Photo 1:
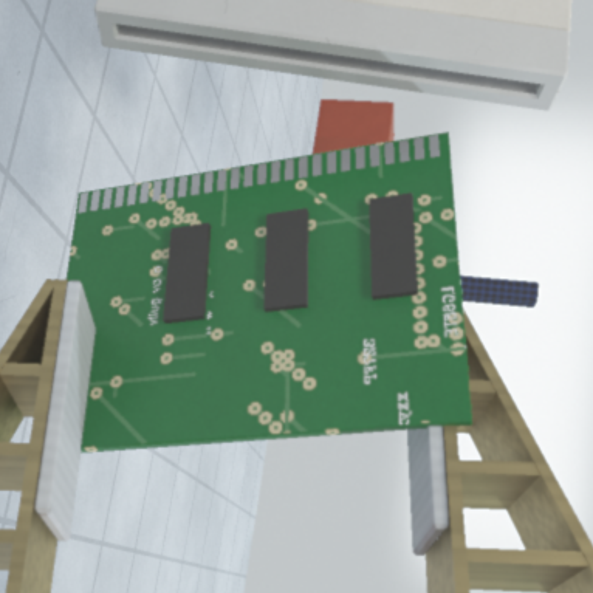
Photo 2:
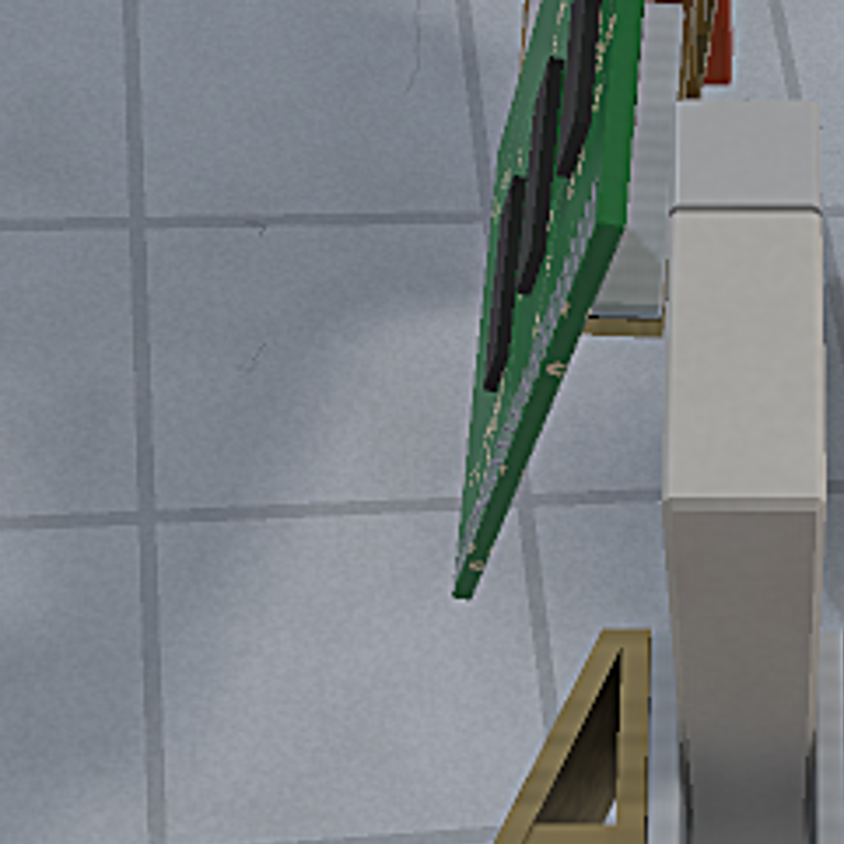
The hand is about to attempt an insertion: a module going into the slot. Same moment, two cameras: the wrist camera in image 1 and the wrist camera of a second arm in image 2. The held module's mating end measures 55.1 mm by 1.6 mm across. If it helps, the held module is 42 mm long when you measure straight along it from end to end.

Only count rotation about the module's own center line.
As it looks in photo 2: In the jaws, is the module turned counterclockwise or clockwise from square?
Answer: clockwise
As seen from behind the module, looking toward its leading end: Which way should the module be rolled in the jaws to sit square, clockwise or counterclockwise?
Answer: clockwise
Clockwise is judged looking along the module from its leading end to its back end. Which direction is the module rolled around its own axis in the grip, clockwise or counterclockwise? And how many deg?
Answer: clockwise, 17.1°
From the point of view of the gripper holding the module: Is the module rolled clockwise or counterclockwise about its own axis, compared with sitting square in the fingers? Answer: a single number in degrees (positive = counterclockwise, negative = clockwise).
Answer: 17.1
